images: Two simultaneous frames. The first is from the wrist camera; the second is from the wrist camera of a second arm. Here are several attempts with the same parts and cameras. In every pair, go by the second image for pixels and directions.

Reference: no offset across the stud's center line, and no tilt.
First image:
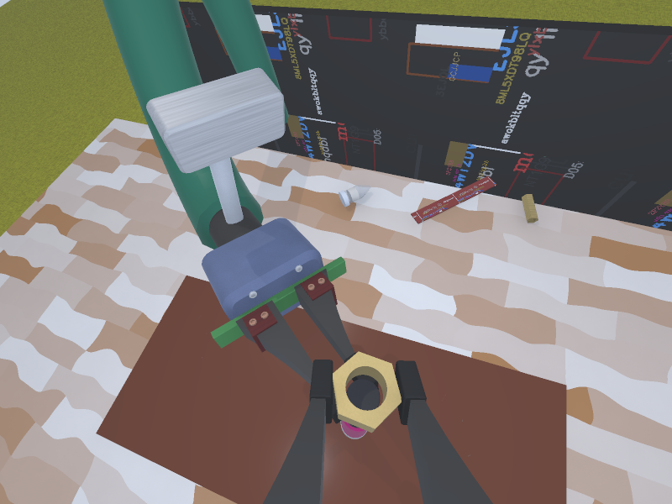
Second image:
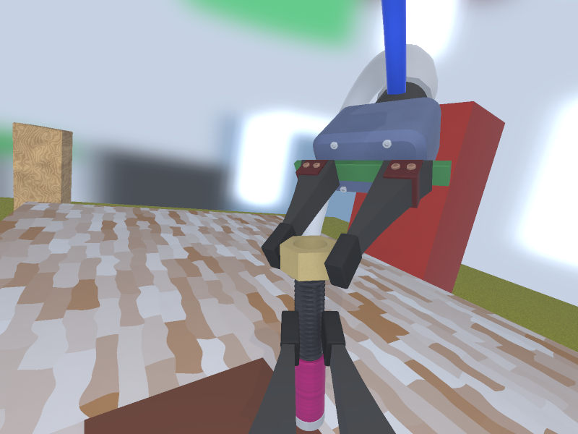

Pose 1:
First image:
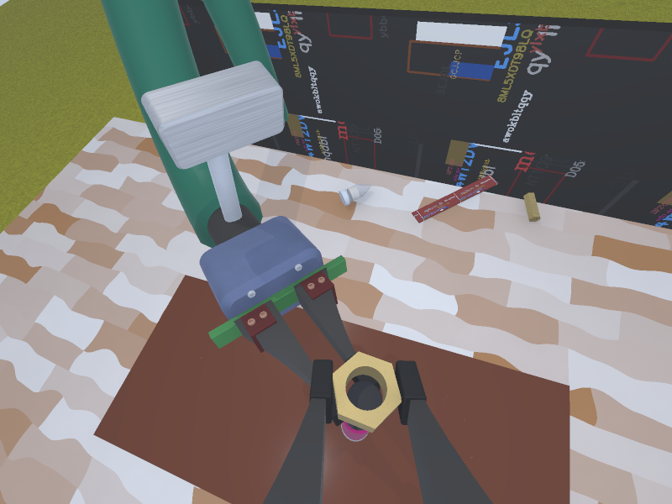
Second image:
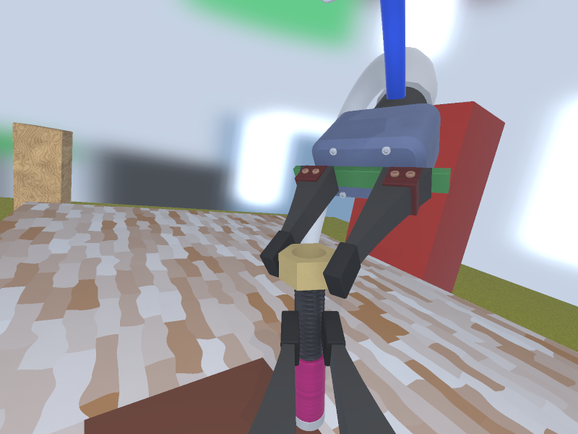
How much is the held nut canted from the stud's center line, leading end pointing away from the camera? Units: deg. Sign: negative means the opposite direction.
0

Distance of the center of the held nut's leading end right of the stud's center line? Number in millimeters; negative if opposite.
-0.6

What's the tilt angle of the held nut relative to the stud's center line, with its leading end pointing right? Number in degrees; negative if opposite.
0
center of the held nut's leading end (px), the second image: (308, 277)
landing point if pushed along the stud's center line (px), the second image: (308, 277)
